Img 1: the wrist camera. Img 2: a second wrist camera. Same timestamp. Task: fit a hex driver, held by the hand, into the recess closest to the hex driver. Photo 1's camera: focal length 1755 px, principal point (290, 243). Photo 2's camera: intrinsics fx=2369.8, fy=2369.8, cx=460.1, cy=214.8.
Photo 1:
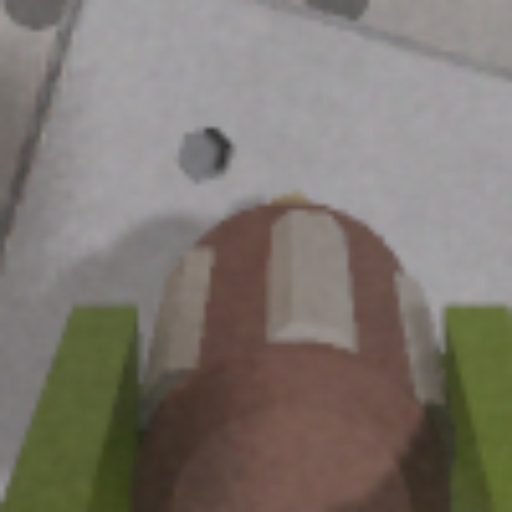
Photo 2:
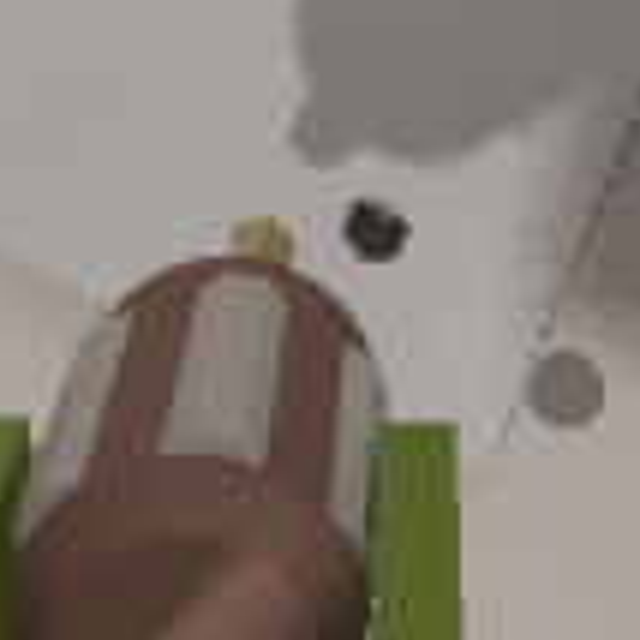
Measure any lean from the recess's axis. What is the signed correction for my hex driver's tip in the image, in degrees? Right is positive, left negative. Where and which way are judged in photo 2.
14°
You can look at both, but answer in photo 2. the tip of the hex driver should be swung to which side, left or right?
right
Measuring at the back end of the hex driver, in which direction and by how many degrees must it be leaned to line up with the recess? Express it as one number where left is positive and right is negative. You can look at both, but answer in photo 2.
+14°
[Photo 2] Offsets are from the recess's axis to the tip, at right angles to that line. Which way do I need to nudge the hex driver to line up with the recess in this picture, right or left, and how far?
Right, 6 mm
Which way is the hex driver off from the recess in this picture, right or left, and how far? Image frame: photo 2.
Left, 6 mm
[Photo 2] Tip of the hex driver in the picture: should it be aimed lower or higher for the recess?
lower
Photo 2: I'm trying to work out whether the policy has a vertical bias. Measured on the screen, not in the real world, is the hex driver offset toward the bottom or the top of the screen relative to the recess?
Top
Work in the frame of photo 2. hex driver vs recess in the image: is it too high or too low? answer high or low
high
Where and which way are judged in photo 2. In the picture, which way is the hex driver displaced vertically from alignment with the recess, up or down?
Up
